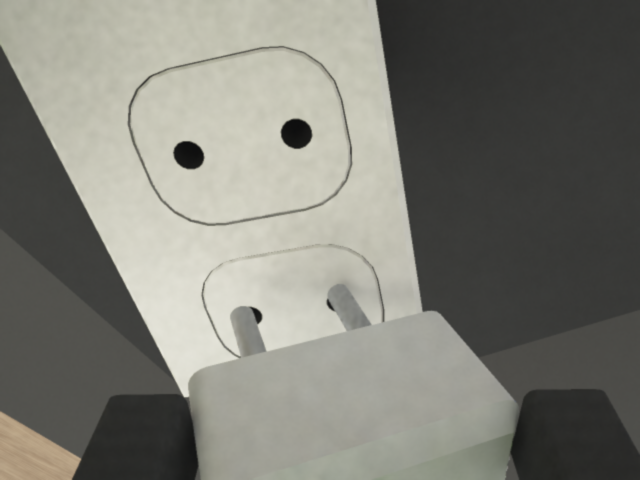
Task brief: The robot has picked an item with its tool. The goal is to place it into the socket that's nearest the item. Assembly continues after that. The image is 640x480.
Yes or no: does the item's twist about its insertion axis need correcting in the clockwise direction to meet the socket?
No

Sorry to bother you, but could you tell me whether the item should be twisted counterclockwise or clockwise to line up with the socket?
Counterclockwise

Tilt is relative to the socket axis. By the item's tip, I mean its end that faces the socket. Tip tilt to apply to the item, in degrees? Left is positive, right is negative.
-19°

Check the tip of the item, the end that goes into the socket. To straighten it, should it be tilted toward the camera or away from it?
Toward the camera

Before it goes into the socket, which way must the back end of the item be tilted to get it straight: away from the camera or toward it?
The back end must be tilted 6° away from the camera.

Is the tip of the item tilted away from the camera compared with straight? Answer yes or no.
yes

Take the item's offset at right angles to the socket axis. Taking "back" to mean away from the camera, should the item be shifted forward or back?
back

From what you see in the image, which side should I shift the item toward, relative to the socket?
The right
